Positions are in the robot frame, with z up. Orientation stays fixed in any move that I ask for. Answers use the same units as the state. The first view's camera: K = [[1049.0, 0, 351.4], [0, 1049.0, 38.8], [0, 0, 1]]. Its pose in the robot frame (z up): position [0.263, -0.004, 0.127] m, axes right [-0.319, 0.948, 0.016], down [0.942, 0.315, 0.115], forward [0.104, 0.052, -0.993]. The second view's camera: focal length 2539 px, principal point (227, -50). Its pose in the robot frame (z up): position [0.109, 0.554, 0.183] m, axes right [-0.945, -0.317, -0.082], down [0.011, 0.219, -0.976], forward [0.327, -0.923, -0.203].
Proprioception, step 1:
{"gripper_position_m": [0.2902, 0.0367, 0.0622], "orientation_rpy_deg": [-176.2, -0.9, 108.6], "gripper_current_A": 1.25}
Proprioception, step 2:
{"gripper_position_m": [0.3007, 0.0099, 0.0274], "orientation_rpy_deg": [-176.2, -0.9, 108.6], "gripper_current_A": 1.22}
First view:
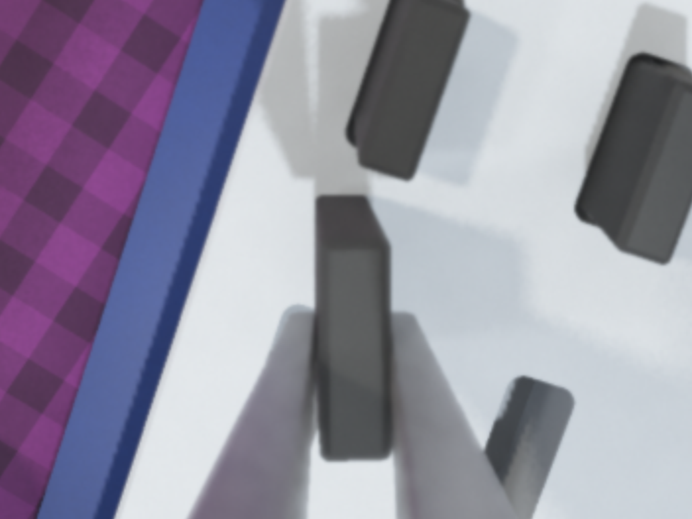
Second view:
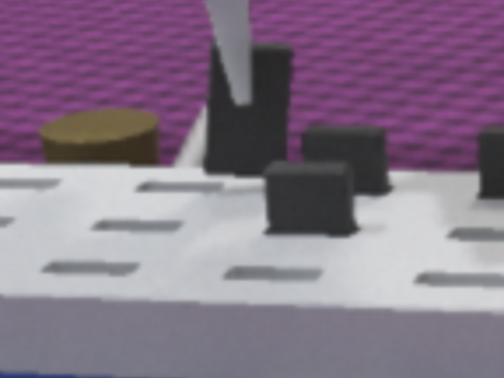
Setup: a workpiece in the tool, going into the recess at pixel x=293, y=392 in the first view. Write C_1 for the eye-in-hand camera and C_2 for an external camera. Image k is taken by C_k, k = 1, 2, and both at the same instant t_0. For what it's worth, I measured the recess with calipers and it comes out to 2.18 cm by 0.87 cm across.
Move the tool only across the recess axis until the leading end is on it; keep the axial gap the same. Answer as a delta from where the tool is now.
[0.0168, -0.0006, 0.0000]
